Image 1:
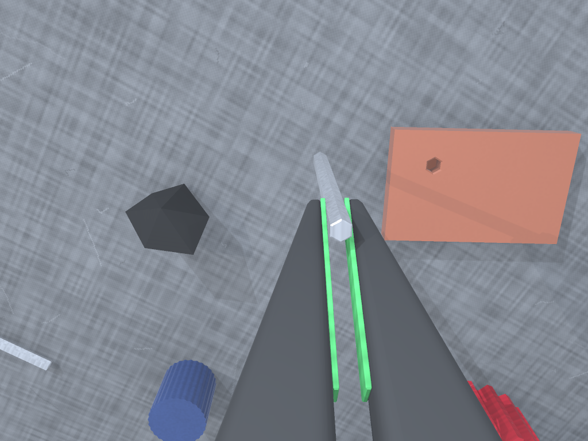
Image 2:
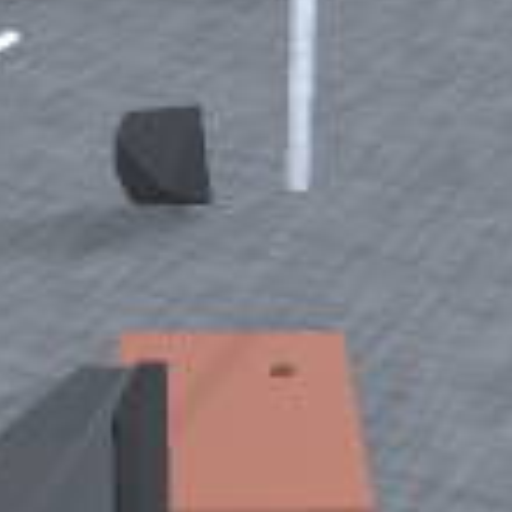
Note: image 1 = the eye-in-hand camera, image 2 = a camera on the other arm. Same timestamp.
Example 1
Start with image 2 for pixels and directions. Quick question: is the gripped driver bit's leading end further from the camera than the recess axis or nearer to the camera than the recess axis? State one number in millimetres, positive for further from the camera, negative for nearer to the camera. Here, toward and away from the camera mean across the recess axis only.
31.2

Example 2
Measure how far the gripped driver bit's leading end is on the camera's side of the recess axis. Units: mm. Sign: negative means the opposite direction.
-31.2

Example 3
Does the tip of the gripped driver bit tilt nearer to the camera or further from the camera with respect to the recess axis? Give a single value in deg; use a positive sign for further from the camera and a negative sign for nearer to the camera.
1

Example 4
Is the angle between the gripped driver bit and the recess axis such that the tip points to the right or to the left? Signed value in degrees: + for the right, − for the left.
0
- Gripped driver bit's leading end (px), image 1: (319, 158)
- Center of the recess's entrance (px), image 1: (434, 165)
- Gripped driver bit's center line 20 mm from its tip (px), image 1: (326, 180)
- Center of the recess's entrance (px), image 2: (280, 369)
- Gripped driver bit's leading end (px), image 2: (298, 188)
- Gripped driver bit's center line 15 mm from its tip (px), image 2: (301, 90)
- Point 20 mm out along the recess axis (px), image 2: (283, 230)
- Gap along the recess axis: 13.5 mm
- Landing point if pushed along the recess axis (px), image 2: (295, 274)
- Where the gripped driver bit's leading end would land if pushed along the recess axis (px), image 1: (317, 148)

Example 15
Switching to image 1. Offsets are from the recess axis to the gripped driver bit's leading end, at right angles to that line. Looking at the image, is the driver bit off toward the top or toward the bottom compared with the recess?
It's off toward the top of the image.

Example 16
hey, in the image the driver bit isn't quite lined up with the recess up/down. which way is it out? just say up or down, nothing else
up
